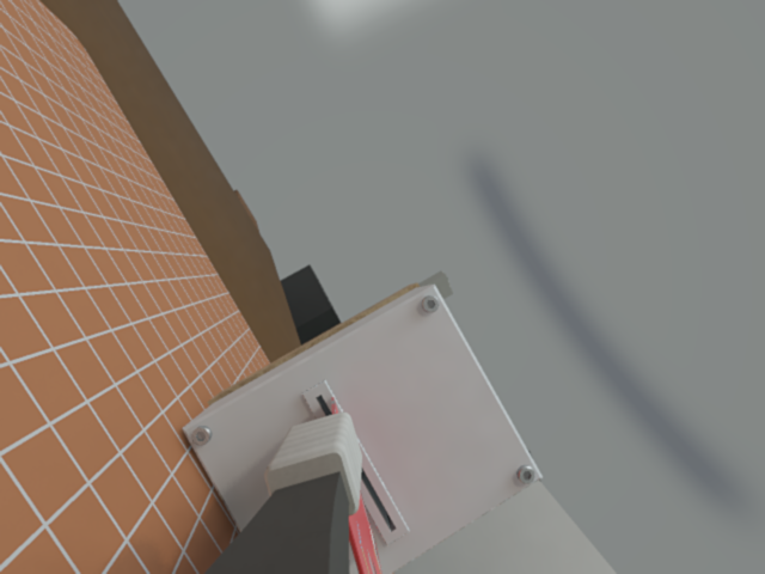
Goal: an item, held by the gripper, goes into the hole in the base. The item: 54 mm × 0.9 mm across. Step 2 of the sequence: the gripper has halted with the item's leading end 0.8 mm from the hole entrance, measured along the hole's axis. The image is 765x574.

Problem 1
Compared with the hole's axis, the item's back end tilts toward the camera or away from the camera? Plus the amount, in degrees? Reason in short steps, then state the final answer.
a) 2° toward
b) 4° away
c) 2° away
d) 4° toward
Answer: If it were straight, the item would be seen about 21° from end-on
It's seen about 19° from end-on
Its back end leans 21 - 19 = 2° toward the camera, so its tip points away from the camera
Answer: a
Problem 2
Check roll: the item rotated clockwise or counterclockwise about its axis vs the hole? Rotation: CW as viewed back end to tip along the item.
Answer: clockwise
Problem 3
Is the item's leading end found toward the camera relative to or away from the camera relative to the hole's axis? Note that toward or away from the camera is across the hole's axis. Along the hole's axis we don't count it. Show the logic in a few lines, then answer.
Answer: Tip at (353, 470), hole at (356, 463)
Gap along the axis ≈ 0.8 mm
Pushed straight in, it lands at (353, 469)
Its miss has a component of 5.5 px away from the camera
Scale that way ≈ 2.82 px/mm
Offset = 5.5 / 2.82 = 2.0 mm
Answer: away
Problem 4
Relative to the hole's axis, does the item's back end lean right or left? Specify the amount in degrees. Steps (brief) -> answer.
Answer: Tip at (353, 470)
50 mm back along its center line: (365, 542)
If it were straight, that would be at (361, 549)
The difference has a component of 5.2 px right
At about 4.14 px/mm, that's 5.2 / 4.14 = 1.3 mm
Its back end leans asin(1.3 / 50) = 1° that way, so its tip points left
Answer: 1° right
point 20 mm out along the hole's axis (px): (358, 486)
